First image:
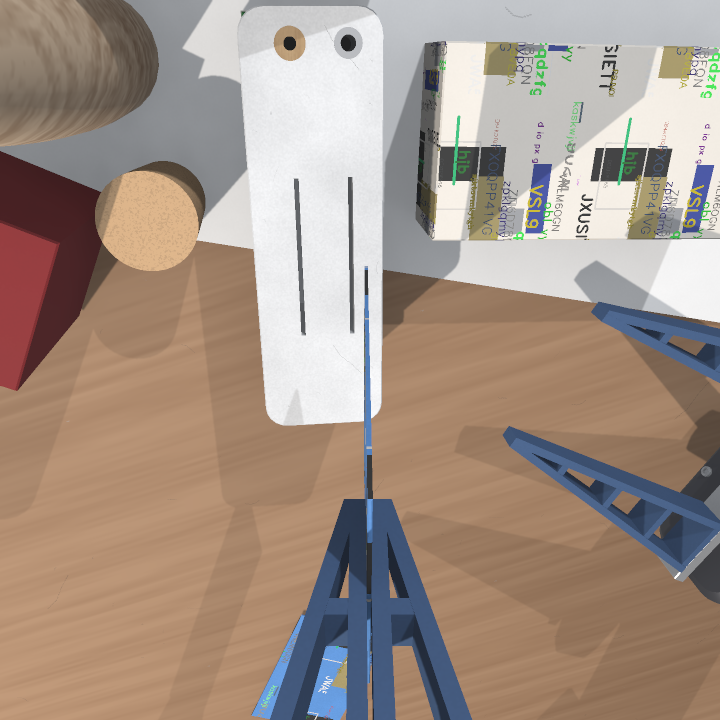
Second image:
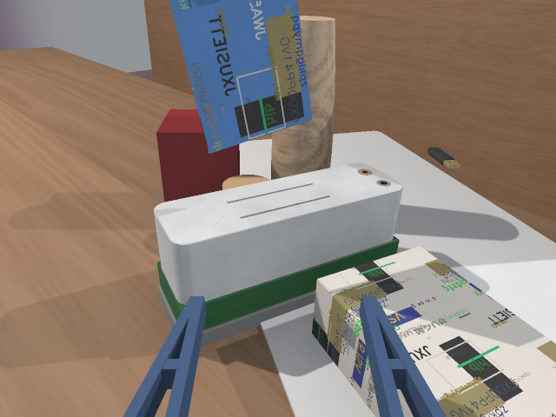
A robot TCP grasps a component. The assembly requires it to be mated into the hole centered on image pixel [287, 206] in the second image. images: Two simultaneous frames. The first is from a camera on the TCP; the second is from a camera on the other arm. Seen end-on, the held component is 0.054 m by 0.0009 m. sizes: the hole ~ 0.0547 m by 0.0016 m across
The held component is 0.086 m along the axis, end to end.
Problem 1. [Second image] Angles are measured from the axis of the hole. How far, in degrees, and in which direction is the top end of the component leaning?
11° to the left
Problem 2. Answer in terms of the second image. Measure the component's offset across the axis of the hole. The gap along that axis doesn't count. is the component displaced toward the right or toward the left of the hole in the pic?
toward the left
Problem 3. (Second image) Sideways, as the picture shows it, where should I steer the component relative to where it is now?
Further right
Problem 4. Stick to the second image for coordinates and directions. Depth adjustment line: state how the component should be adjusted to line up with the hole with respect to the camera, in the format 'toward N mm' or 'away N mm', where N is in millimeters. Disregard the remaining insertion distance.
away 7.9 mm
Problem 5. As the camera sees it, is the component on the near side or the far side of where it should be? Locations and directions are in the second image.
the near side
